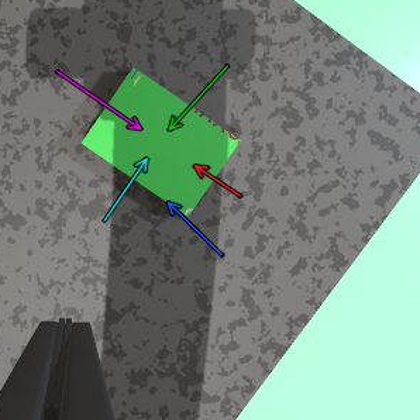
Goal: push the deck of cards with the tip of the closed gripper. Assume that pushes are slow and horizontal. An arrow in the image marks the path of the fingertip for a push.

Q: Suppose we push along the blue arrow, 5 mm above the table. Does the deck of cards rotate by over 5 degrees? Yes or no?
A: Yes
